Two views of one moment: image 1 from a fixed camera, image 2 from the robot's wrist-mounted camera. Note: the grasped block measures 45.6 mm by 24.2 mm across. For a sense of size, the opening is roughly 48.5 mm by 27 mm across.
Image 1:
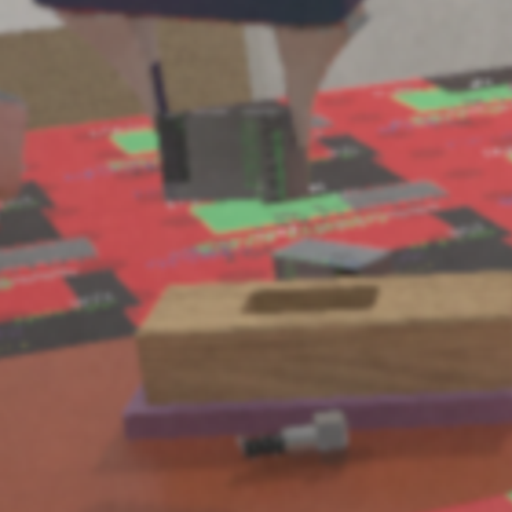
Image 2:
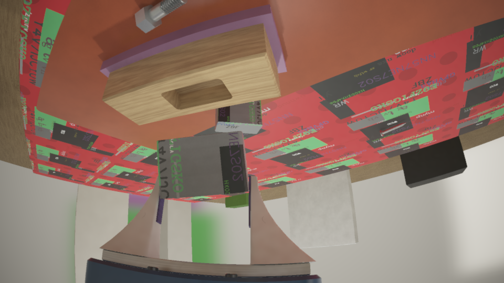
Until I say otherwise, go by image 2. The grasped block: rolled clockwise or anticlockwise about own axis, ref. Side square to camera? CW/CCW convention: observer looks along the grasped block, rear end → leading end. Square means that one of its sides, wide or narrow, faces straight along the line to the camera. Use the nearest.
anticlockwise
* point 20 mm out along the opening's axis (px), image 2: (194, 120)

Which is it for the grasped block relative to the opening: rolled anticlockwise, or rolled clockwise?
clockwise

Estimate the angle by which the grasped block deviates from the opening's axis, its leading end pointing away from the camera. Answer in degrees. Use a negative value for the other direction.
-11
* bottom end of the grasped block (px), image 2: (202, 140)
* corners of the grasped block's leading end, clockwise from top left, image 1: (160, 203), (194, 197), (314, 194), (285, 200)
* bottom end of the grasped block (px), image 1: (238, 199)
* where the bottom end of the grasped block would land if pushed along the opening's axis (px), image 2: (205, 73)
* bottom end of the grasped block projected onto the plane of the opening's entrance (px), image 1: (254, 321)
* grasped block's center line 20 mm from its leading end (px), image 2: (205, 176)

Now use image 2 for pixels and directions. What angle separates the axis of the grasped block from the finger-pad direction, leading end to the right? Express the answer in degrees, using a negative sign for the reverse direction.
-6
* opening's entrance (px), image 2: (196, 95)

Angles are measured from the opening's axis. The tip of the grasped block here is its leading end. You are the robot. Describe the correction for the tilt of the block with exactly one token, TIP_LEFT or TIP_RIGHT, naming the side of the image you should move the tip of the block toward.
TIP_RIGHT

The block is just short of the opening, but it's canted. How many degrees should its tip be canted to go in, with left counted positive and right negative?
-6°
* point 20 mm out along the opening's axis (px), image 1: (305, 248)

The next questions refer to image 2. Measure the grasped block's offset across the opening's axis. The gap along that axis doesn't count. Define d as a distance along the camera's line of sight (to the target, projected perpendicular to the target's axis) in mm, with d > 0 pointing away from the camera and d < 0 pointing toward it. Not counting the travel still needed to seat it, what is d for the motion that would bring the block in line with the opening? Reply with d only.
26.5

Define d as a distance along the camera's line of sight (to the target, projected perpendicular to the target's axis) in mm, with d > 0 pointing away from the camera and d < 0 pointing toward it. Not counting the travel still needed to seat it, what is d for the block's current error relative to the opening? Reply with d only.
-26.5
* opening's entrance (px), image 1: (311, 299)
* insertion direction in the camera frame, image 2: [-0.06, -0.92, 0.38]

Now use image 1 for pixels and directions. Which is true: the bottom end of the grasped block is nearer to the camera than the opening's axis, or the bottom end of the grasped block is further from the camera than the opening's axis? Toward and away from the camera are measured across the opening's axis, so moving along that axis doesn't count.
nearer

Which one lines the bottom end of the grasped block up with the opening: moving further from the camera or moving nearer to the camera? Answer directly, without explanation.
further
